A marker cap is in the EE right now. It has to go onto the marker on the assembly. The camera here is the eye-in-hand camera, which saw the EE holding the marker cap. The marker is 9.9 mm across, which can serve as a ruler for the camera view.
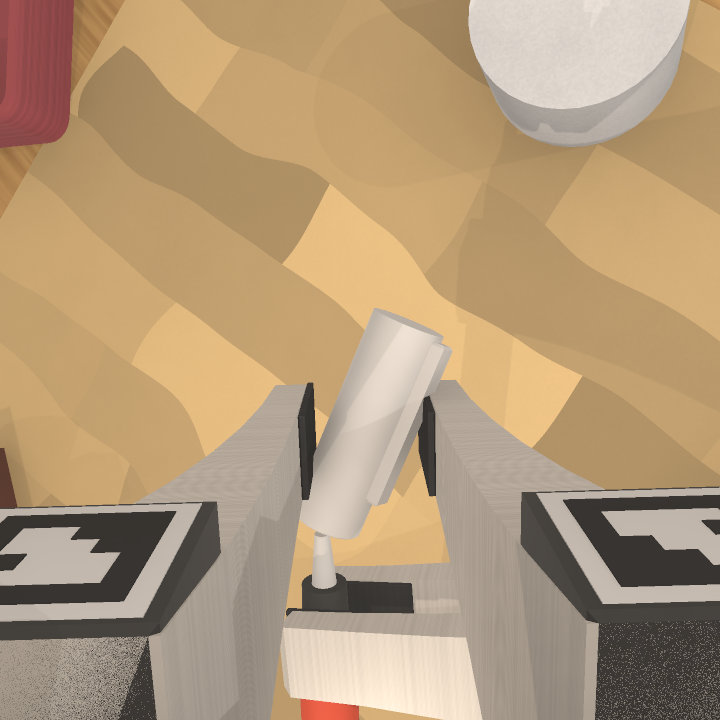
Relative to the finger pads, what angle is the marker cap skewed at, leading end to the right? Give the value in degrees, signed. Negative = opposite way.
-24
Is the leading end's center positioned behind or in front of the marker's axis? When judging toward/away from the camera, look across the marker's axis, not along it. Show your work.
Leading end at x=325, y=520, marker at x=321, y=533
Gap along the axis ≈ 5.4 mm
Pushed straight on, it lands at x=327, y=547
Its miss has a component of 14.4 px toward the viewer
Scale that way ≈ 2.31 px/mm
Offset = 14.4 / 2.31 = 6.2 mm
Final answer: In front
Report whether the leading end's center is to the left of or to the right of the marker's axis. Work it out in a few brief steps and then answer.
Leading end at x=325, y=520, marker at x=321, y=533
Gap along the axis ≈ 5.4 mm
Pushed straight on, it lands at x=327, y=547
Its miss has a component of 4.5 px to the right
Scale that way ≈ 5.22 px/mm
Offset = 4.5 / 5.22 = 0.9 mm
Final answer: Right
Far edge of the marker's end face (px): x=321, y=530
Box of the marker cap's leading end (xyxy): [292, 502, 359, 540]
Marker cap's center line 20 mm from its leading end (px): x=366, y=424
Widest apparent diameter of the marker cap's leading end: 72 px
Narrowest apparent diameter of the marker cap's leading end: 27 px
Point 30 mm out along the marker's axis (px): x=315, y=384
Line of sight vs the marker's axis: 65°
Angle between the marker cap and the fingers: 92°
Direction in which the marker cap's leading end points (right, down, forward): [-0.38, 0.91, 0.16]
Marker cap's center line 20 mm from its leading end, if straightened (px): x=321, y=417
